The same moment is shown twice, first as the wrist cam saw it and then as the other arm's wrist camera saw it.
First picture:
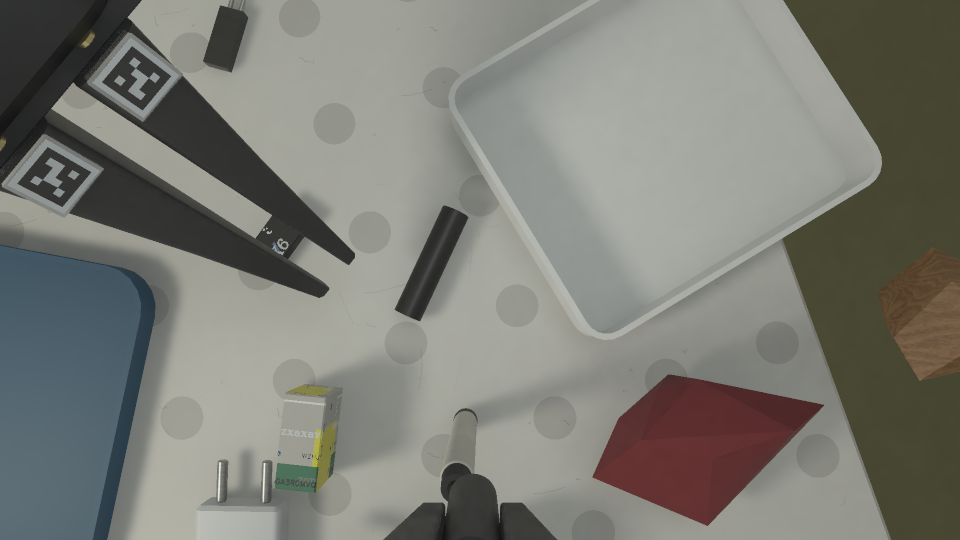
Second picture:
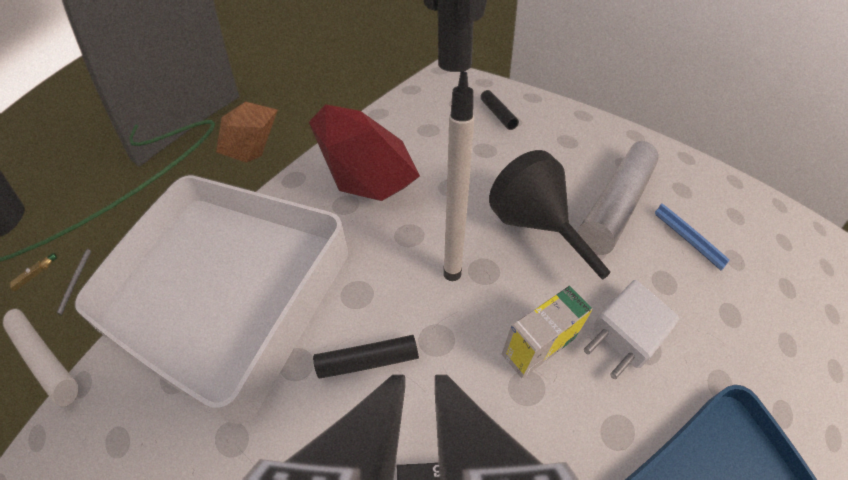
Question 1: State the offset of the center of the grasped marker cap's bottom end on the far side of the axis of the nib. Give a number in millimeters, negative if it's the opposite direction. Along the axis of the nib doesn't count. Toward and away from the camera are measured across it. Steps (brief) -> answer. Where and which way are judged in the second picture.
The second picture: leading end at [454, 65], nib at [463, 72]
The first picture: leading end at [472, 497], nib at [454, 496]
Let g be the gap along the axis, d the offset away from the second picture's camera, and s the offset to the right in the second picture
s ≈ -3.4 mm
In the second picture it looks 2.6 mm out along the axis: 0.9 g + 0.43 d + 0.01 s = 2.6
In the first picture it looks 4.8 mm across the axis (right is positive): 0.82 d - 0.57 s = 4.8
Solving: g = 1.3 mm, d = 3.5 mm
=> 3.5
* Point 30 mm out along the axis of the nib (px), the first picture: [448, 534]
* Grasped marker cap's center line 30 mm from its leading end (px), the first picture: [472, 535]
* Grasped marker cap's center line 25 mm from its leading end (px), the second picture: [455, 2]
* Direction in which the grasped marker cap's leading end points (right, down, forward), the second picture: [0.02, 0.66, 0.75]
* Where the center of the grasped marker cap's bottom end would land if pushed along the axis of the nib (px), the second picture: [454, 68]
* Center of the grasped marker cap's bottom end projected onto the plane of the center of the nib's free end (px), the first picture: [472, 496]

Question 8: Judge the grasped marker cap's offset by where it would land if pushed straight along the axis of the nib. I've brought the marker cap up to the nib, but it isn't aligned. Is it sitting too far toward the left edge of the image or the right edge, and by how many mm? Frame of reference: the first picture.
The right edge, 4.9 mm

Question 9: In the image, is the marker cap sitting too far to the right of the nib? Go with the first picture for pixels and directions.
Yes
